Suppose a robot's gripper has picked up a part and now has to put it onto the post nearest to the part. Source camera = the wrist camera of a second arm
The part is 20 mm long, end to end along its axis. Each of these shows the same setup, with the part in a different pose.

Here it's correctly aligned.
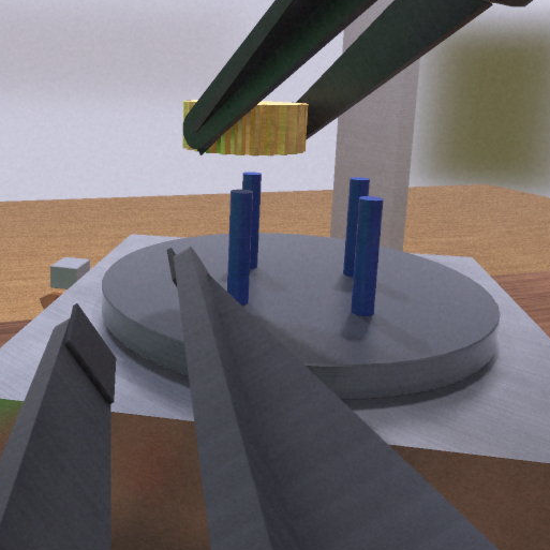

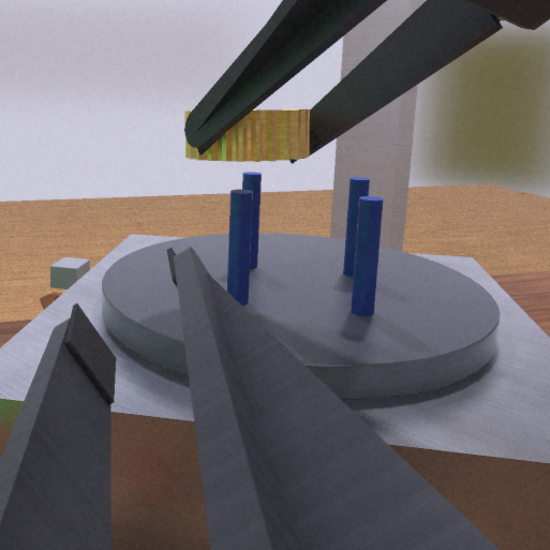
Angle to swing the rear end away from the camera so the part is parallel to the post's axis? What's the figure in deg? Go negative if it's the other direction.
-2

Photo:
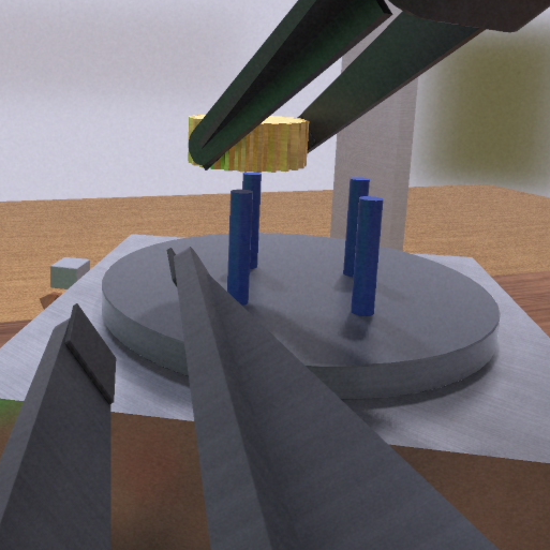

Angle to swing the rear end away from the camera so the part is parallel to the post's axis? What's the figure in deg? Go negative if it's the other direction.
1

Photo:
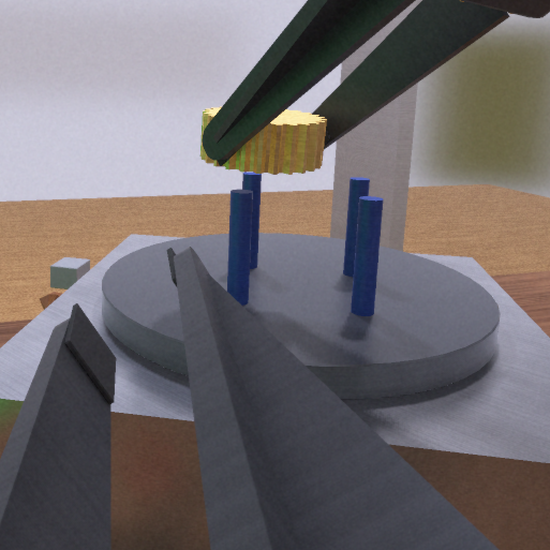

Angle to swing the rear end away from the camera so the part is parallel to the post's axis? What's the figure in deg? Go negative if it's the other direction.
5

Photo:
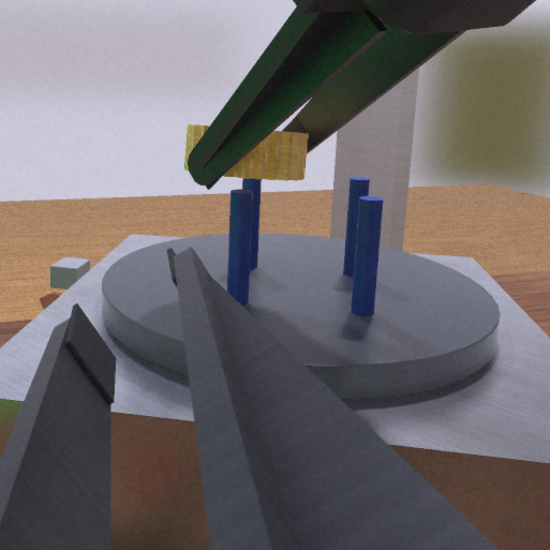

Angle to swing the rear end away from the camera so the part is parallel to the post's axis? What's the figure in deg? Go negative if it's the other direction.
-5

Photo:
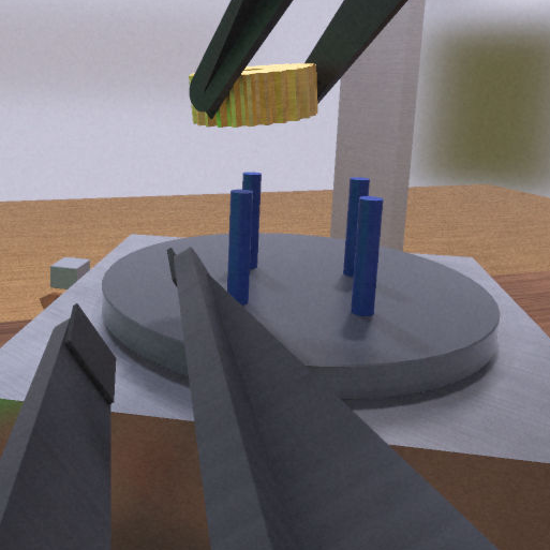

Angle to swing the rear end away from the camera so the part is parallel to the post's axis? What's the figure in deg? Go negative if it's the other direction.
5

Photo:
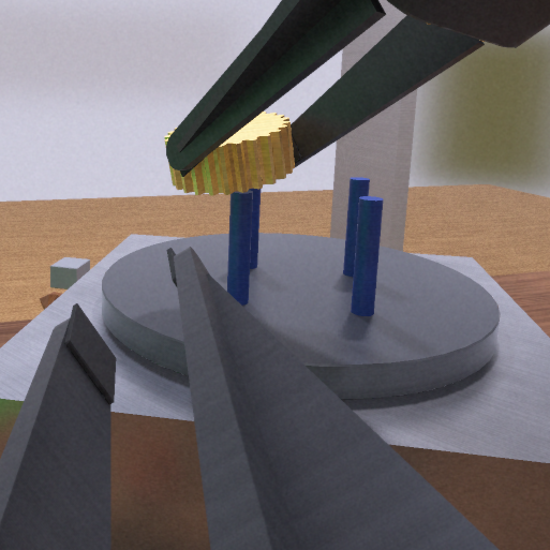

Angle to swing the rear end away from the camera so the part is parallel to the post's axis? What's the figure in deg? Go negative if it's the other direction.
10

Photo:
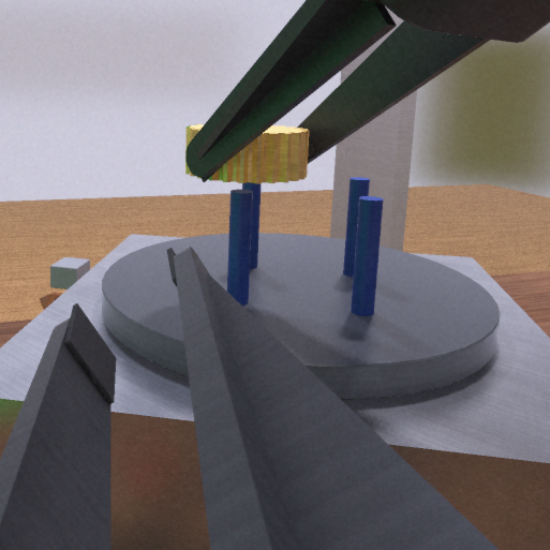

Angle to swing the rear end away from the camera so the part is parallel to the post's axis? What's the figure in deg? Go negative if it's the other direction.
0
